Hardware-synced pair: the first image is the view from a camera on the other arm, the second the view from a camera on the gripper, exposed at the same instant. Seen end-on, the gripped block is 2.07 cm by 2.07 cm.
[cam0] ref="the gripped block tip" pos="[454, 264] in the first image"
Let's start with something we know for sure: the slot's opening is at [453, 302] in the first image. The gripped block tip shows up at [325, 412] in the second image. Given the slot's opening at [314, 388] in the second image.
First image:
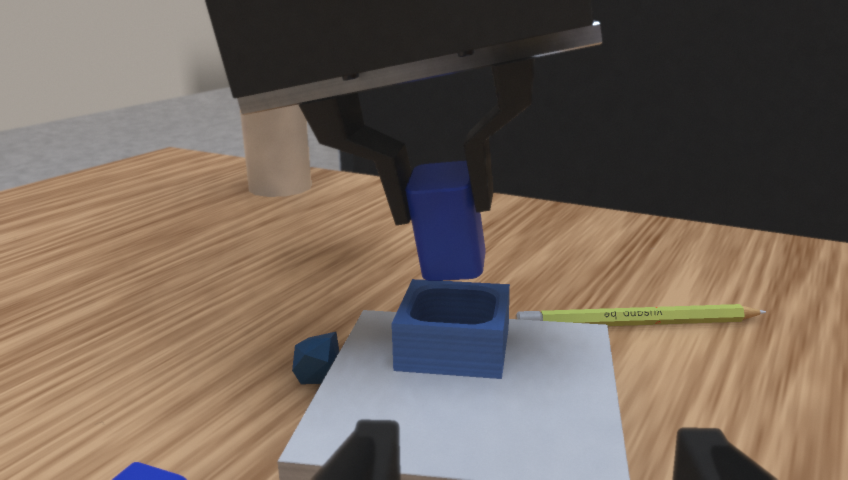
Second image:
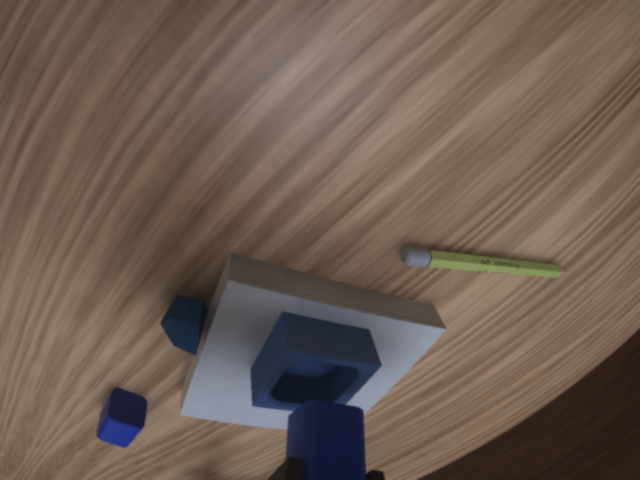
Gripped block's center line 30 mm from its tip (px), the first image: [441, 185]
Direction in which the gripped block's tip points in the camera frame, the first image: [0.16, 0.85, 0.50]
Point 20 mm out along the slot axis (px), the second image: [324, 437]
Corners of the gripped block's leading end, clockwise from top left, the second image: [287, 416], [310, 397], [365, 407], [337, 425]
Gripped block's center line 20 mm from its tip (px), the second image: [324, 469]
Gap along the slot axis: 13 mm
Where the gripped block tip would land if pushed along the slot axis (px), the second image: [318, 382]
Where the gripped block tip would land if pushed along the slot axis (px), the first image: [454, 297]

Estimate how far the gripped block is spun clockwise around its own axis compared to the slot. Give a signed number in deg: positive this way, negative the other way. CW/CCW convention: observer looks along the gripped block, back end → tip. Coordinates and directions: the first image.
-1

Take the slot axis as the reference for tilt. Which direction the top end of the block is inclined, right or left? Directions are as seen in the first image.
It is inclined to the left.

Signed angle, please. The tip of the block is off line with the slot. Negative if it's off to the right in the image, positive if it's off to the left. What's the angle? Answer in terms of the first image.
-8°

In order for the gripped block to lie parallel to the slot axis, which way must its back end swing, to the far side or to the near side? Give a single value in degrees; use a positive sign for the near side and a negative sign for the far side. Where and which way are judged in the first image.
-10

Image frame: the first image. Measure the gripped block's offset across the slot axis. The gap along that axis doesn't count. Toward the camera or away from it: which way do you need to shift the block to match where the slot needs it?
Toward

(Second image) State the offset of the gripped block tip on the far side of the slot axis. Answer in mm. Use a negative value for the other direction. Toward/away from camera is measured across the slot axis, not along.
-4

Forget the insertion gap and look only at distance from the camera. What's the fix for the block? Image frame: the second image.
Move it away from the camera.

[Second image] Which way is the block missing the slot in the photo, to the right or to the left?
It's missing it to the right.

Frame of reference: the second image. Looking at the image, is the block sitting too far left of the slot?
No
